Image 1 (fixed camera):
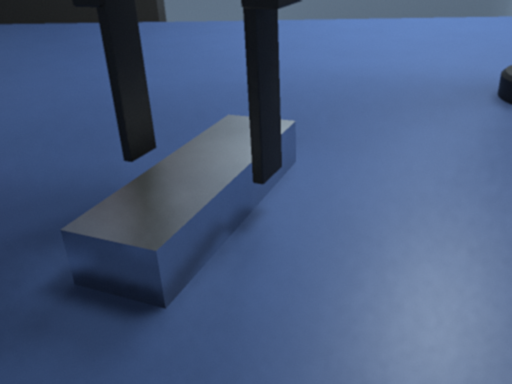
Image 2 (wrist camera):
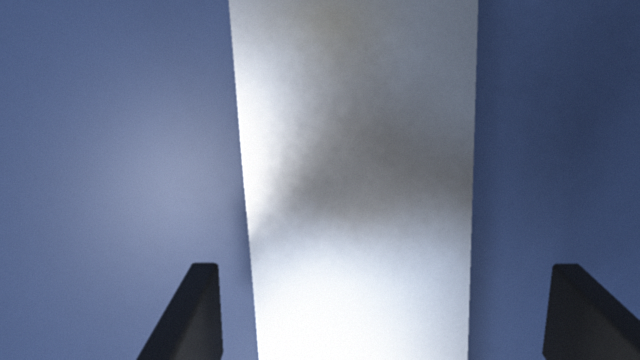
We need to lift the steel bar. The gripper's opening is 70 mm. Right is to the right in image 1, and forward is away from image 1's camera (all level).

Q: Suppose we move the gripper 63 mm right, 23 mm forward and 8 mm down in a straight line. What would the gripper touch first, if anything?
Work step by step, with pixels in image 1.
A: Path of the gripper's tip: (200, 163) to (318, 155)
Height above the table: 23 mm to 15 mm
After 24 mm, a finger hits the steel bar at (197, 136).
Answer: The steel bar
